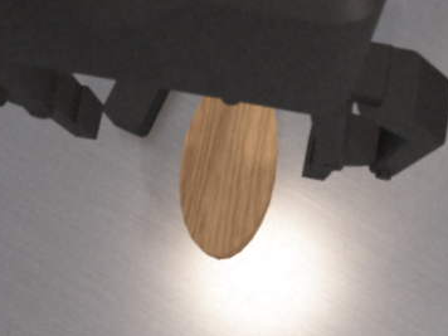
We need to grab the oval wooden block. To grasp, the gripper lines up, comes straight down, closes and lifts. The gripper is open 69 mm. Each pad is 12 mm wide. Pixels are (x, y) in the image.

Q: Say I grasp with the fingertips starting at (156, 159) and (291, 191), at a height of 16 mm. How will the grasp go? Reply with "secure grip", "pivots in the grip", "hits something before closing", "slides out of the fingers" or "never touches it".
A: secure grip
